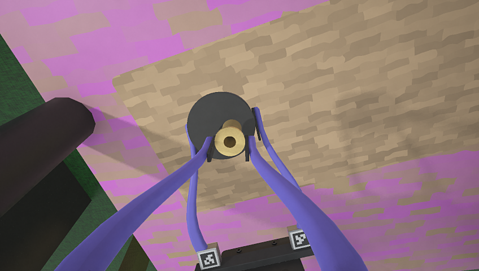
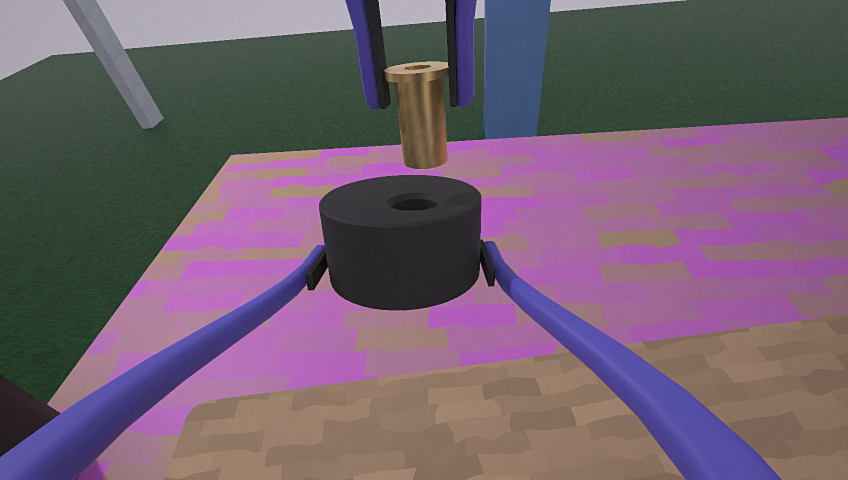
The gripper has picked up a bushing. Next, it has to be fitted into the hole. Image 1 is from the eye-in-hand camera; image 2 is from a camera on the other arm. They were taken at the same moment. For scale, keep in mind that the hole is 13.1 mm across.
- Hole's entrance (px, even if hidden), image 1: (229, 133)
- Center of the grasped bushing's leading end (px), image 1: (231, 128)
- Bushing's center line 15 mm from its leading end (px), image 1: (230, 136)
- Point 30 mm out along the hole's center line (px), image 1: (226, 143)
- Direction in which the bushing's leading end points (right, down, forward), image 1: [0.01, -0.34, 0.94]
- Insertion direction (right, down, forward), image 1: [0.00, -0.21, 0.98]
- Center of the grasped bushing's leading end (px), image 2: (425, 160)
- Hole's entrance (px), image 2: (414, 201)
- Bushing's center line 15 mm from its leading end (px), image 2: (421, 106)
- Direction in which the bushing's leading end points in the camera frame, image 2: [0.08, 0.84, 0.53]
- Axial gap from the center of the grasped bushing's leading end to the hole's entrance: 10.5 mm
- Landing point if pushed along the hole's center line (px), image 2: (426, 195)
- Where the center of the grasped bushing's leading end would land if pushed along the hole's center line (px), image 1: (232, 126)
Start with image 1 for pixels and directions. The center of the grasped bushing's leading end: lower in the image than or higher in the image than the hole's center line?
Higher
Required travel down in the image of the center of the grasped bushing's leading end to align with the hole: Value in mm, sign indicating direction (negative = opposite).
+5.4
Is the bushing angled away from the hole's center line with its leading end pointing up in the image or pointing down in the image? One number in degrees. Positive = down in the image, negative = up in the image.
-8
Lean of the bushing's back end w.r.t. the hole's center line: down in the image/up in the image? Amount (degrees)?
8 degrees down
